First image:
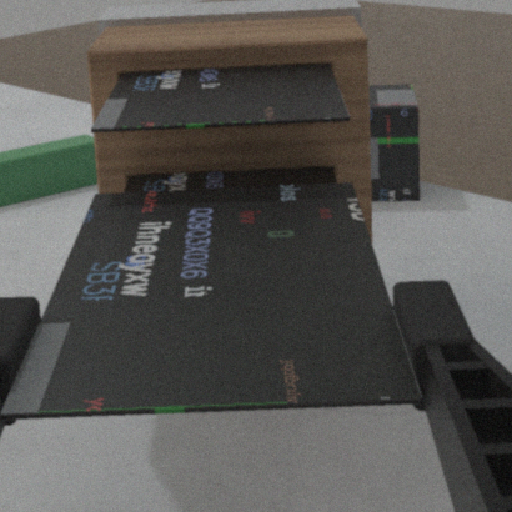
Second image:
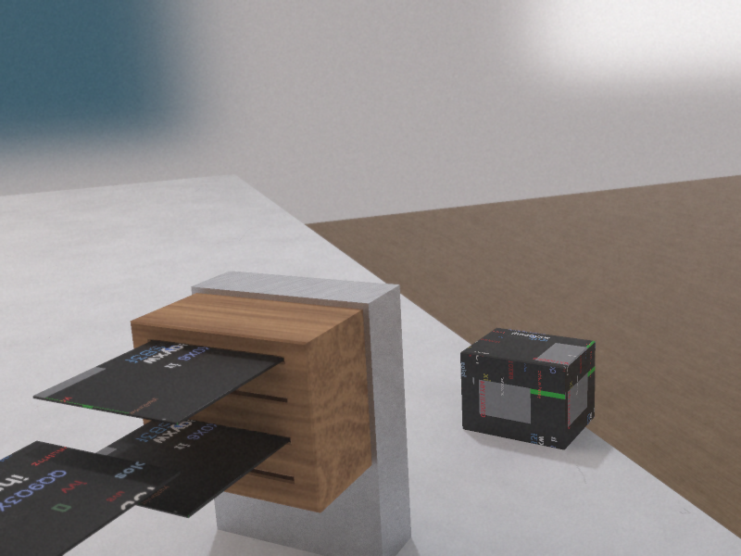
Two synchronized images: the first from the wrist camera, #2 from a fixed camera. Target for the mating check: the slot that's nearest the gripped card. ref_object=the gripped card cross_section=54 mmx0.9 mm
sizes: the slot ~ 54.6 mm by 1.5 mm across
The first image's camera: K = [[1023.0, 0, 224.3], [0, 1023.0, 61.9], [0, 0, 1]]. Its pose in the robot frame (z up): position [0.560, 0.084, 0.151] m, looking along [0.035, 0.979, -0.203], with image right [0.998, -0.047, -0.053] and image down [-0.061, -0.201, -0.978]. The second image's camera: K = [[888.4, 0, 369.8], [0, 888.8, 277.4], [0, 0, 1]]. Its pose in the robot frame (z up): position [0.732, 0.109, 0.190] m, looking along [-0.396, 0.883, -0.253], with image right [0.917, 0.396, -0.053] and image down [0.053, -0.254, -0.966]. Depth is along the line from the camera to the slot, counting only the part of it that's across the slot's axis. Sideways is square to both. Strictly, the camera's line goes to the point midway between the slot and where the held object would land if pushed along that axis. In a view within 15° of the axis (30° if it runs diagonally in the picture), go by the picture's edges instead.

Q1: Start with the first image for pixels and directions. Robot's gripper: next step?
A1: It's lined up and straight, so slide it straight in.
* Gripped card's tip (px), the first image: [223, 189]
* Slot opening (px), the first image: [228, 124]
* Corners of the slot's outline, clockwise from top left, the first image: [126, 125], [330, 116], [330, 122], [127, 131]
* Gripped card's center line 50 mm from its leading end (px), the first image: [217, 290]
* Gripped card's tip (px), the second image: [105, 456]
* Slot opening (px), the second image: [217, 390]
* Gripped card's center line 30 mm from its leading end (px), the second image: [22, 505]
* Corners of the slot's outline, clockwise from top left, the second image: [155, 378], [283, 398], [284, 403], [155, 382]
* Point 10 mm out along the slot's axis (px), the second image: [198, 401]
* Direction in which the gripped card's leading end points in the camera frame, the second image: [0.45, -0.25, 0.85]
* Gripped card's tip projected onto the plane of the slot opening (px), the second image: [217, 390]
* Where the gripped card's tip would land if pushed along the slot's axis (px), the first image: [228, 124]
